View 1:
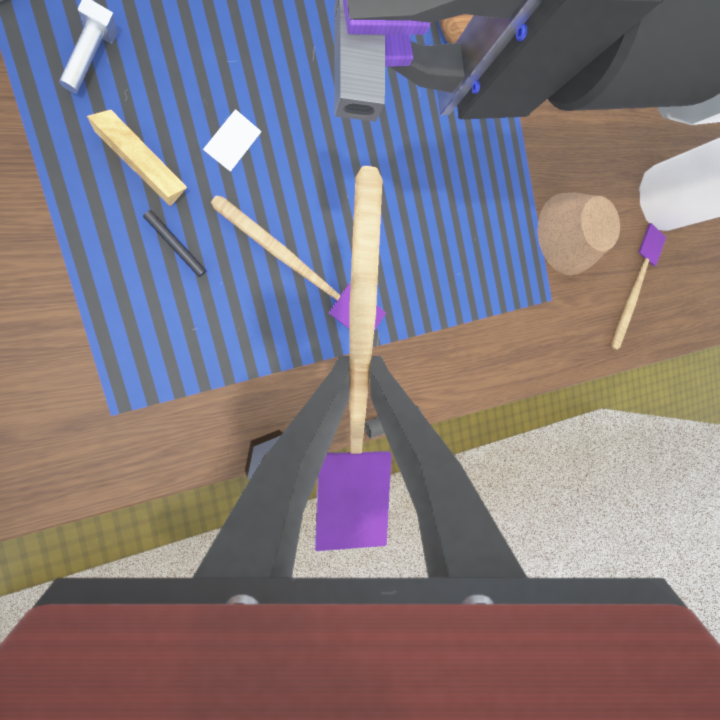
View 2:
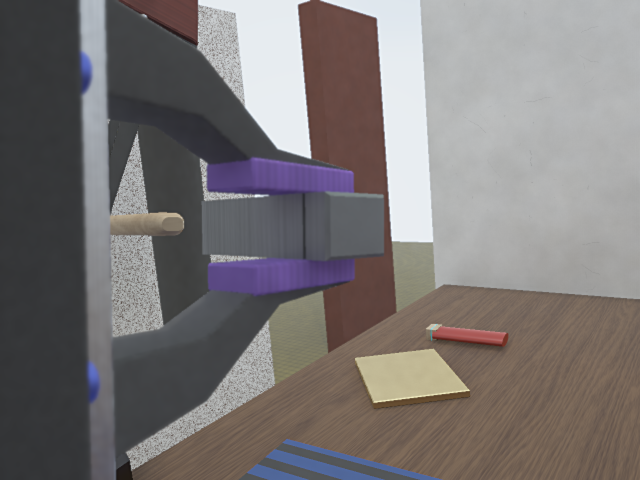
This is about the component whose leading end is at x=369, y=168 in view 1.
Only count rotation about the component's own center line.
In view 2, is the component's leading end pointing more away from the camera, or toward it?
toward

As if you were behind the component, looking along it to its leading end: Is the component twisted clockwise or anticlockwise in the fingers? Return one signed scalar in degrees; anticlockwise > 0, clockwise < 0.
-13
